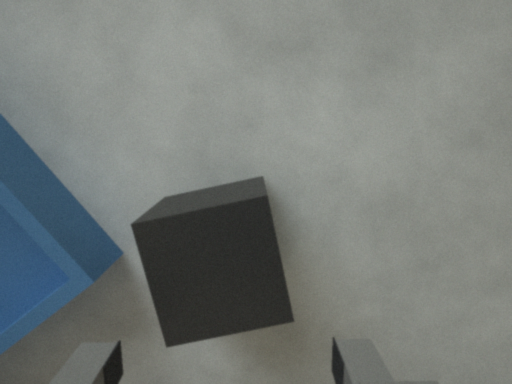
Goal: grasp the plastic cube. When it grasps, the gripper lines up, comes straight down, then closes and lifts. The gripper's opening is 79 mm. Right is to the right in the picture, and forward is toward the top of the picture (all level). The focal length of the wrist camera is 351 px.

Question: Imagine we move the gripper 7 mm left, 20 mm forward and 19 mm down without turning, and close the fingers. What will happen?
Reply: The fingers miss it, and close on air.
